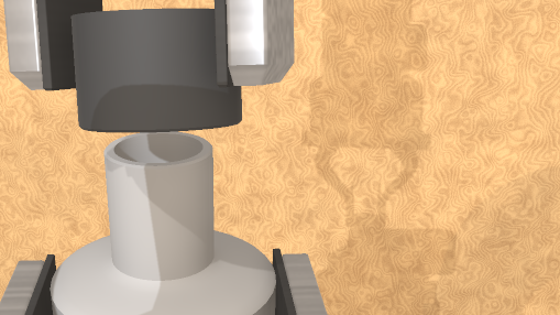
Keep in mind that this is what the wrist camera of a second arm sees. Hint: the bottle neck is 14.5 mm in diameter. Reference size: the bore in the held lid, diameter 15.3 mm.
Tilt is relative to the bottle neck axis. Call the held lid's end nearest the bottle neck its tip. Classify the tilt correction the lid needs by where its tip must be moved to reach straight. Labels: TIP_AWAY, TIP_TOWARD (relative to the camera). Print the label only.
TIP_AWAY
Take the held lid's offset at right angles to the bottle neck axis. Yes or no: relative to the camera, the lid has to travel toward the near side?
No
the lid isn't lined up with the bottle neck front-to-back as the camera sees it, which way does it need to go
back, away from the camera
